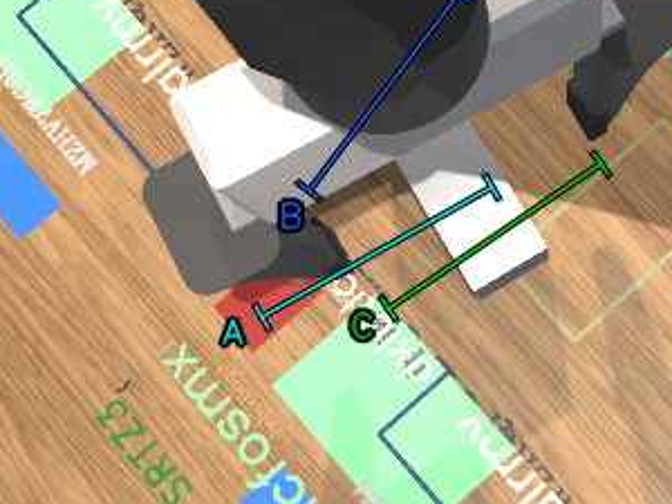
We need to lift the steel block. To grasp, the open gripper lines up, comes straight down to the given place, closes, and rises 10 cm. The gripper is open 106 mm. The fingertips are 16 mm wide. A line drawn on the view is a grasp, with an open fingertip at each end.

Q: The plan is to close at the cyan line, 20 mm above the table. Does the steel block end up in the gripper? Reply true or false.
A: false
